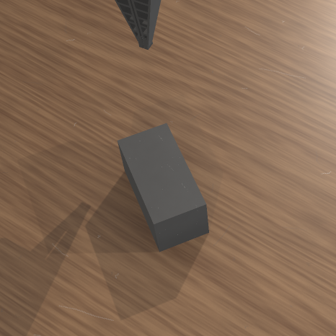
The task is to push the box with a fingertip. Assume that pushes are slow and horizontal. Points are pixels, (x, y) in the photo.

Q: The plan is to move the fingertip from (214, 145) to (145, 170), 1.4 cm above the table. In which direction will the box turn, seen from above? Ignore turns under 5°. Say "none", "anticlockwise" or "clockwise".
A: anticlockwise

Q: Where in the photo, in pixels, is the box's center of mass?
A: (163, 186)

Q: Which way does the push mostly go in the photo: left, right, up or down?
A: left
